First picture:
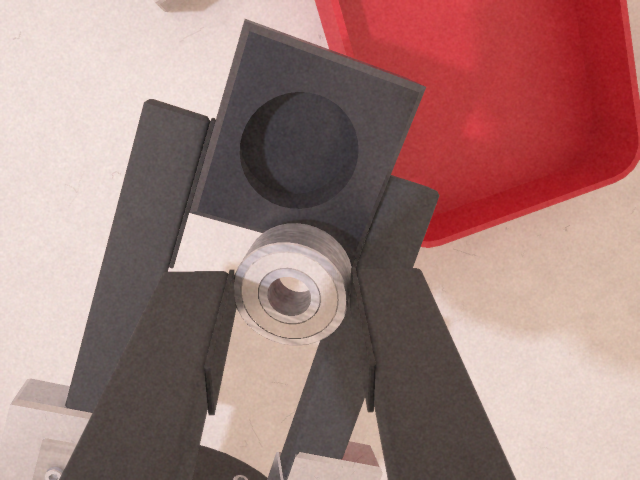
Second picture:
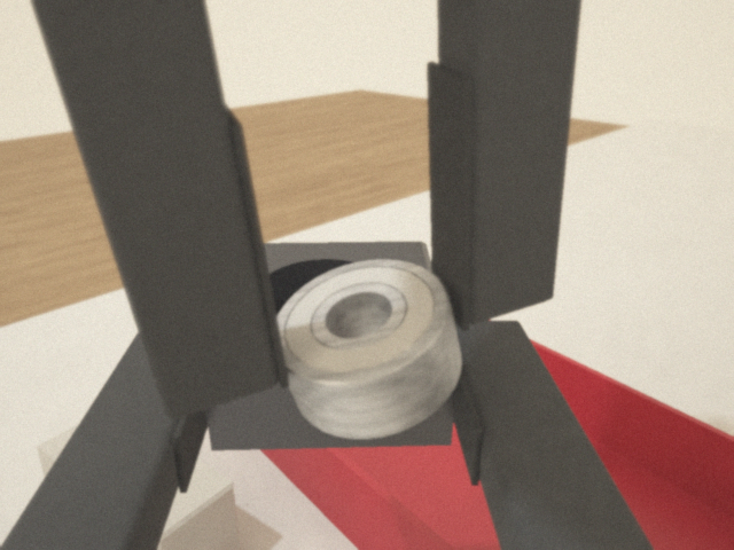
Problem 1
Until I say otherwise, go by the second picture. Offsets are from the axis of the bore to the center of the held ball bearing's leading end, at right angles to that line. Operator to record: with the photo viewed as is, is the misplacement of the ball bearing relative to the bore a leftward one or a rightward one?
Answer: Rightward
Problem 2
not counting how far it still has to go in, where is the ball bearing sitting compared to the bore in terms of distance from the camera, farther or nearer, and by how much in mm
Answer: nearer, 25 mm
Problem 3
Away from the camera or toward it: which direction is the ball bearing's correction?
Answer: Away from the camera.
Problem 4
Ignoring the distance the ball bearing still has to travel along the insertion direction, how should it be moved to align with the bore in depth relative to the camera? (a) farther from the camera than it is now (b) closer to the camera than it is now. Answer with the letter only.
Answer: a
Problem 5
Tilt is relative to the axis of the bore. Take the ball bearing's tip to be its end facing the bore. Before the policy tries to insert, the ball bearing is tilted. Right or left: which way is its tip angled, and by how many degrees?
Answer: Right, 14 degrees
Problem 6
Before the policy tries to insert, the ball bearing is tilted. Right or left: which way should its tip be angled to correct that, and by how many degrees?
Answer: Left, 14 degrees
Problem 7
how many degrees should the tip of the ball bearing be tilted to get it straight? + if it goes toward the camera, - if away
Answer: +6°
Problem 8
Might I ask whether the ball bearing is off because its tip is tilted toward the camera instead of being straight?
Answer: No
